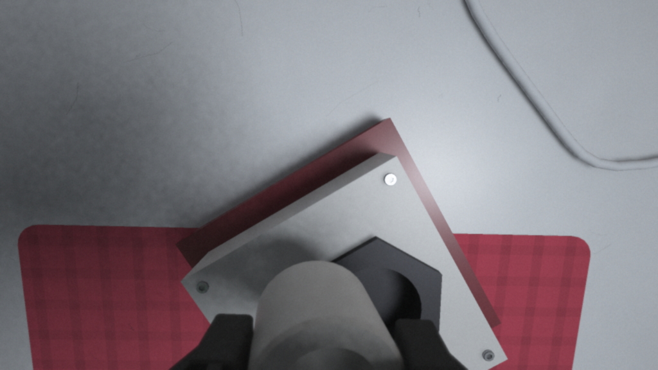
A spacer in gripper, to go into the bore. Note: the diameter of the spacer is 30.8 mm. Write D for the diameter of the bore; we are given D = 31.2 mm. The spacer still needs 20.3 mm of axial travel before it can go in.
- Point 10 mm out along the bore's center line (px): (381, 328)
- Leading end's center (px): (314, 315)
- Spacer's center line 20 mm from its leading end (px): (323, 365)
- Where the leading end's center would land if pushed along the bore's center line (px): (315, 281)
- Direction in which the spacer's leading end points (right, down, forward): [-0.13, -0.15, 0.98]
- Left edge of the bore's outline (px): (330, 318)
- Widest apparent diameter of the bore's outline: 92 px
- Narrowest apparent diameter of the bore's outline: 84 px

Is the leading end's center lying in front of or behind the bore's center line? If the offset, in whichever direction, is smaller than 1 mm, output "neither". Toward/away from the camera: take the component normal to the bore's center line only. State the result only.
In front

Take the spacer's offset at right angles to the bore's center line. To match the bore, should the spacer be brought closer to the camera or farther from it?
Farther
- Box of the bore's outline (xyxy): [330, 267, 421, 352]
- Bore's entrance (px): (376, 311)

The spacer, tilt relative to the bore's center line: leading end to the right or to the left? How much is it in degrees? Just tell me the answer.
Left, 6°

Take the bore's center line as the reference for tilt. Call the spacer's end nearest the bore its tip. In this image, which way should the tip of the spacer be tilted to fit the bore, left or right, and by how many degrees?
Right, 6 degrees
